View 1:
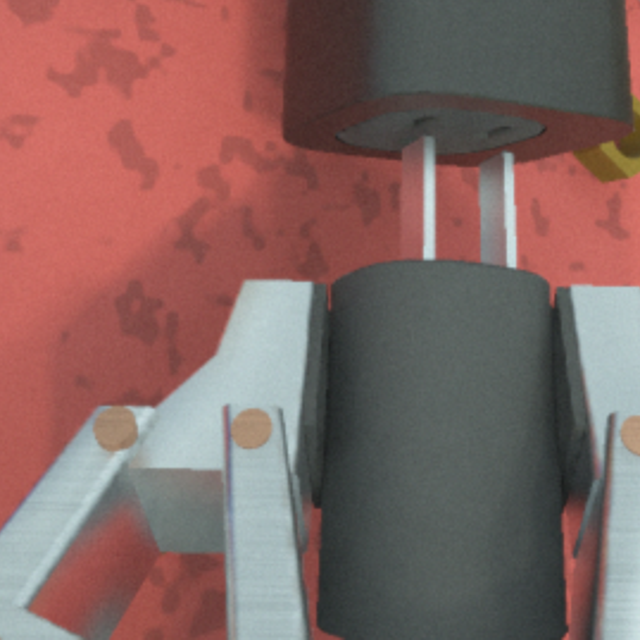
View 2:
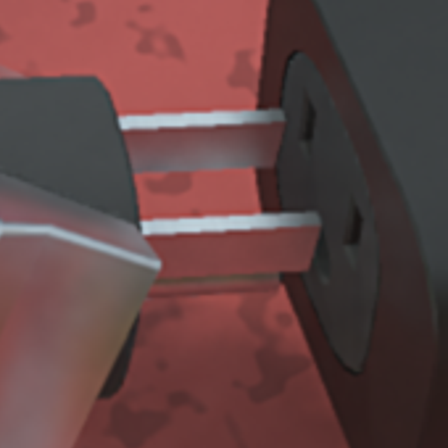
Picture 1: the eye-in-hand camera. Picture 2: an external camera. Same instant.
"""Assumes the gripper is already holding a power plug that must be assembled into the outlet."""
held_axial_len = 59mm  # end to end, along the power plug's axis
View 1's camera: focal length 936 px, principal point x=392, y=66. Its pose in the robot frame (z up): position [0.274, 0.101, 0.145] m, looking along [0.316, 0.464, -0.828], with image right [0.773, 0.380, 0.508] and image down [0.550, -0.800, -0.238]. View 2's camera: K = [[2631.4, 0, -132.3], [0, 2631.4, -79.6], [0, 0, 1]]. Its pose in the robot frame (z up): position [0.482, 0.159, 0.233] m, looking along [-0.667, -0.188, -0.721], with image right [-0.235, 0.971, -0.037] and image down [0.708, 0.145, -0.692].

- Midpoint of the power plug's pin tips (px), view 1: x=438, y=159
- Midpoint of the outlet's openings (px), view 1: x=438, y=134
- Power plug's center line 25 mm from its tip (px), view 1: x=439, y=338
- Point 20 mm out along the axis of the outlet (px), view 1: x=440, y=276
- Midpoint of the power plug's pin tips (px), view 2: x=288, y=225
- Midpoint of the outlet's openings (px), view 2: x=324, y=213
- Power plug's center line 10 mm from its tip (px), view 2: x=185, y=230
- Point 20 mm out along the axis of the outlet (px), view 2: x=118, y=254
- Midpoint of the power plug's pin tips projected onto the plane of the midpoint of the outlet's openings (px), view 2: x=325, y=217
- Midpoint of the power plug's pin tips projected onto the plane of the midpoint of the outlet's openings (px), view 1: x=438, y=134
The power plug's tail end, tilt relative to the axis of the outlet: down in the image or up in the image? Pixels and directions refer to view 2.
Up
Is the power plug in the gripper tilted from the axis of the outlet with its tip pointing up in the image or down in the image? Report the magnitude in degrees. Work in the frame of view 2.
8.1° down
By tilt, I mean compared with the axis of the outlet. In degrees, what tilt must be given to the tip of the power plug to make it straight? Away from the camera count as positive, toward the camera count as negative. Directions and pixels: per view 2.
-2.8°
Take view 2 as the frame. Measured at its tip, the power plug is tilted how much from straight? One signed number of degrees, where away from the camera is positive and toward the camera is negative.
+2.8°
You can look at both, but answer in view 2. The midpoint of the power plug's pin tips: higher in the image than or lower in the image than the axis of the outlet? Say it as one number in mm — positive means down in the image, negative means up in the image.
0.4
